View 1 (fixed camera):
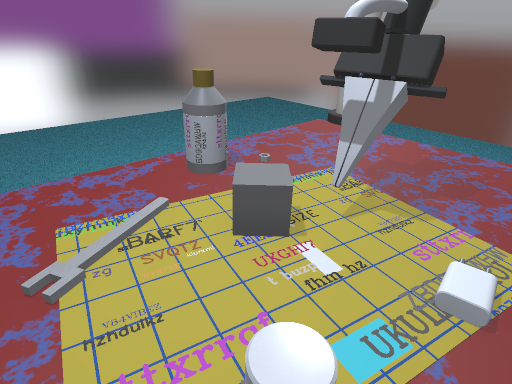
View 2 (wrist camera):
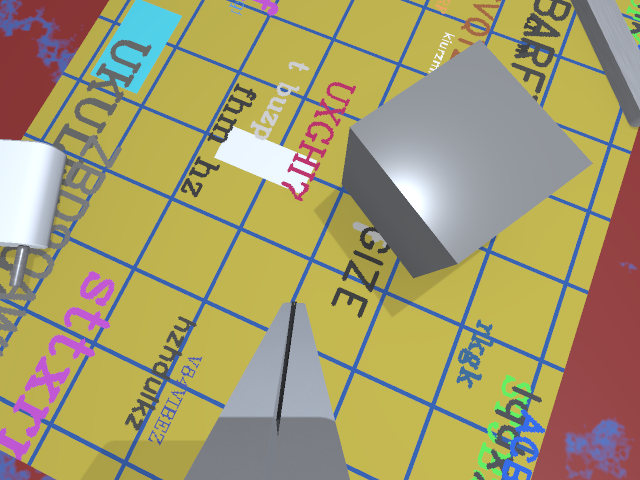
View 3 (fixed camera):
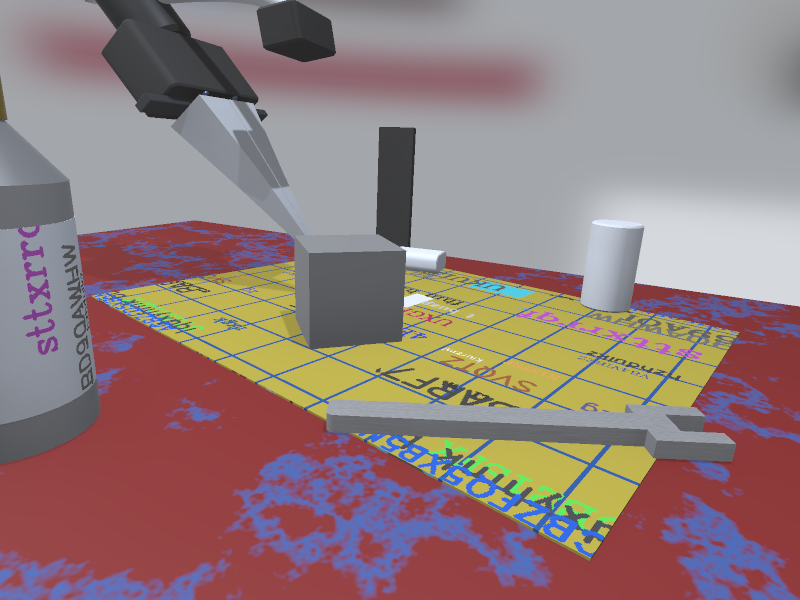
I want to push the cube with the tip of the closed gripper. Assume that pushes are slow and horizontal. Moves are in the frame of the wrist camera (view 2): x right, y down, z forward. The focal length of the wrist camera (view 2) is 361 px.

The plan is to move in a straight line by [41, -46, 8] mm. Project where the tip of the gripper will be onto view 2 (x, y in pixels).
[408, 178]

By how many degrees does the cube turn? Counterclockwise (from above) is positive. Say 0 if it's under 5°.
-7

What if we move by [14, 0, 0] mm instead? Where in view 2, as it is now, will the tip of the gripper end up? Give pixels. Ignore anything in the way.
[335, 308]

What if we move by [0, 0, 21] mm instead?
[298, 298]

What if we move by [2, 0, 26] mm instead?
[304, 296]
